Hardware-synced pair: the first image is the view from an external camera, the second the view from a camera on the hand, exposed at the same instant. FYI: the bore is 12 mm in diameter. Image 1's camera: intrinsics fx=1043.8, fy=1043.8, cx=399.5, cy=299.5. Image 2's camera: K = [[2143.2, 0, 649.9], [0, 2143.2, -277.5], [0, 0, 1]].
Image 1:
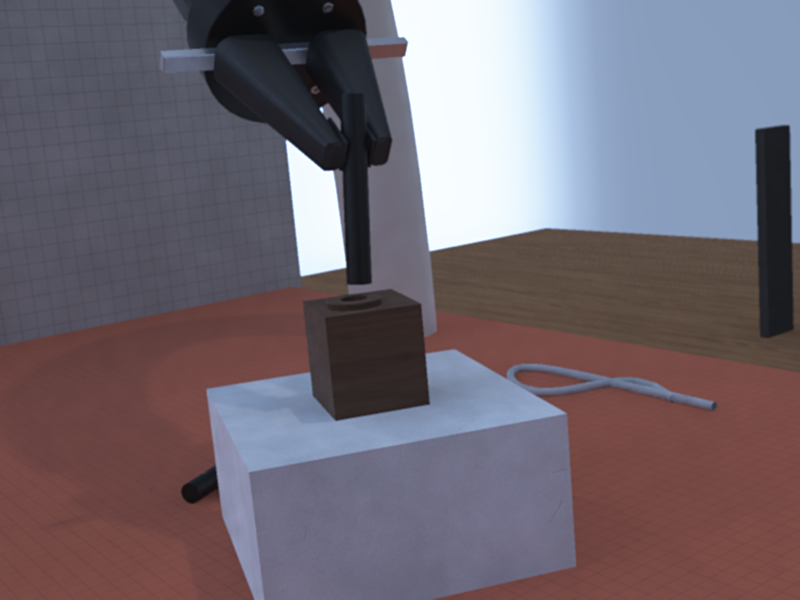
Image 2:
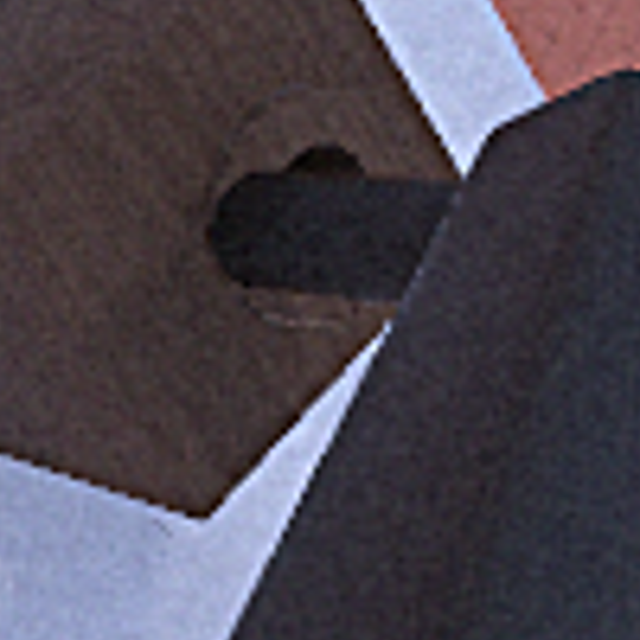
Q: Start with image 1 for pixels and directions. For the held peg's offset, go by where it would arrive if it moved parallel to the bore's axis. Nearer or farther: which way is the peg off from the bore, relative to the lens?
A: Farther

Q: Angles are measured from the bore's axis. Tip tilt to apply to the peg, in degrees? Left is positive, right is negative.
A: -3°

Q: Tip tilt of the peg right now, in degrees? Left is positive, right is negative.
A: +3°

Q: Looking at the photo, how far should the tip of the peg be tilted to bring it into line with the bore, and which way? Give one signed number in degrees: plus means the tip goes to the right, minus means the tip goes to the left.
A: 3°

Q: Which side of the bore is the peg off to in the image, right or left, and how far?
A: Right, 2.9 mm
